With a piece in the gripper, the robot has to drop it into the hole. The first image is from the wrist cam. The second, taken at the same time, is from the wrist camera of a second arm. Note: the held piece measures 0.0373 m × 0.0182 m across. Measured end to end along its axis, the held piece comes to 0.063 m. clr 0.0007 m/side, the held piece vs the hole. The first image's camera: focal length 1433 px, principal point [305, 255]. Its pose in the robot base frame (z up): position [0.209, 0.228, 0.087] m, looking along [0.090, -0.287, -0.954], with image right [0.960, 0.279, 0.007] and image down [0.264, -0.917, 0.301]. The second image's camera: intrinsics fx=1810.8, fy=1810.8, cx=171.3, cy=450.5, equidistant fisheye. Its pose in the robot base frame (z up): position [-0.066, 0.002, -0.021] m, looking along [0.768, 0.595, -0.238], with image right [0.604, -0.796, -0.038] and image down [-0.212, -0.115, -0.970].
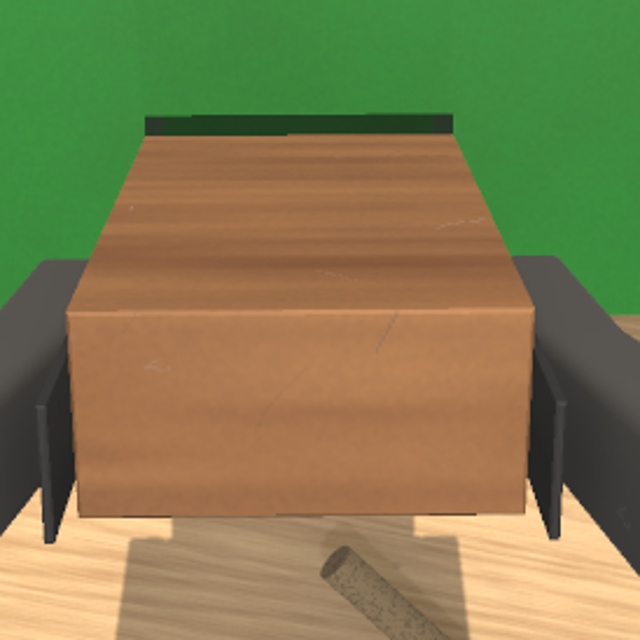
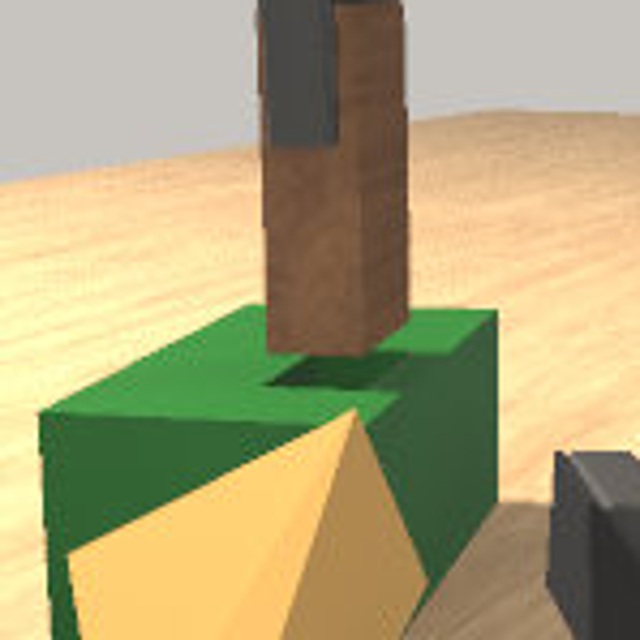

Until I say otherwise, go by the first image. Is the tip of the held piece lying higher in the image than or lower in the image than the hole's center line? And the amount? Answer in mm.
lower, 1 mm
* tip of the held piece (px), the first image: [299, 207]
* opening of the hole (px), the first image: [299, 190]
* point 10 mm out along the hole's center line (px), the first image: [299, 211]
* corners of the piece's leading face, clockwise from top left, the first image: [145, 135], [452, 133], [449, 276], [151, 278]
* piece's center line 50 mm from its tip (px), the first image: [300, 356]
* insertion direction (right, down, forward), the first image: [-0.01, -0.30, 0.95]
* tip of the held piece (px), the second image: [341, 337]
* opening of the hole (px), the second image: [339, 368]
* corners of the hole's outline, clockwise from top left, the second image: [260, 386], [318, 347], [412, 351], [363, 390]
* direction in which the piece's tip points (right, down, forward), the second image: [0.04, 0.97, 0.24]
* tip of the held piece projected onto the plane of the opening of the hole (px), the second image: [342, 368]
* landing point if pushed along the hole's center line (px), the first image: [299, 194]
